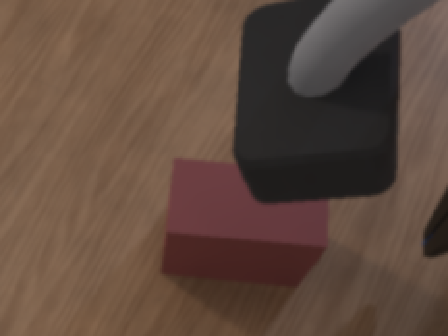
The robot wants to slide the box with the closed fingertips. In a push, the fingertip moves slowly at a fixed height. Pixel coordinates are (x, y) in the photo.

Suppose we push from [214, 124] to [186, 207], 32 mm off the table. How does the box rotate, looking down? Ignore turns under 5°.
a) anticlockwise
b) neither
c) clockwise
a

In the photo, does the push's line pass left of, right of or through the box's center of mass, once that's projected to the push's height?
Left of it

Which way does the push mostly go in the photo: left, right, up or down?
down
